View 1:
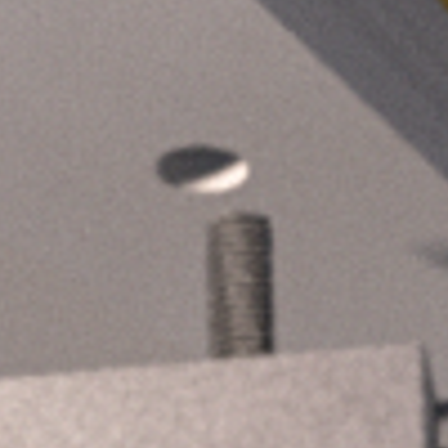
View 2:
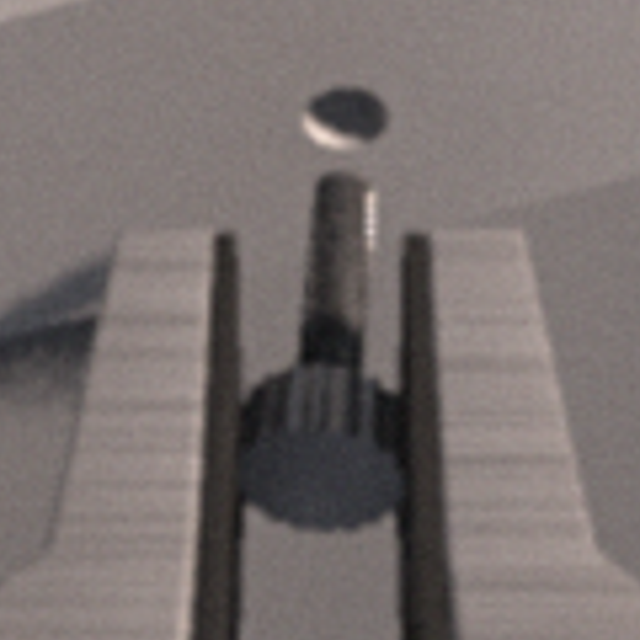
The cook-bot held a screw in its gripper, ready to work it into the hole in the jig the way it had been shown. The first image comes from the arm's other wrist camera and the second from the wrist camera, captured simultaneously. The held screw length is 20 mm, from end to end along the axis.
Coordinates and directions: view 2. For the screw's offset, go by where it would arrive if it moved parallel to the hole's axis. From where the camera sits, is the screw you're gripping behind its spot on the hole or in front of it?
Behind

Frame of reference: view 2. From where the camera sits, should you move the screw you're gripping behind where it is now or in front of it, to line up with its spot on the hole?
In front

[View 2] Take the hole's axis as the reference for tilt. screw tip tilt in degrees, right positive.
5

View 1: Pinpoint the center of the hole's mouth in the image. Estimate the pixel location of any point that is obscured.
[200, 169]

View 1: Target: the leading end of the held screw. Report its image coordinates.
[239, 223]

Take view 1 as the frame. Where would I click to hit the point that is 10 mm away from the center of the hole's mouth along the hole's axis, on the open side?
[200, 324]

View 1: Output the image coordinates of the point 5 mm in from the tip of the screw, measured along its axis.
[241, 304]

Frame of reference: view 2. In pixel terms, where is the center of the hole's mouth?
[346, 117]

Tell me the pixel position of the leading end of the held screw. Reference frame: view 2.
[345, 189]

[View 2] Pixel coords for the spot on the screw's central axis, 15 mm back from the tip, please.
[326, 404]

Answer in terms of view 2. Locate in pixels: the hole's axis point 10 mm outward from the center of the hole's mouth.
[348, 249]

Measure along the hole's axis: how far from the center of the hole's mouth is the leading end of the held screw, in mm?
3.7 mm

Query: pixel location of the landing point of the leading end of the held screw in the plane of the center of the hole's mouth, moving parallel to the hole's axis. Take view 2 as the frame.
[344, 142]

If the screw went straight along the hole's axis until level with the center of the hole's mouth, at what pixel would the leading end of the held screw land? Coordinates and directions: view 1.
[238, 166]
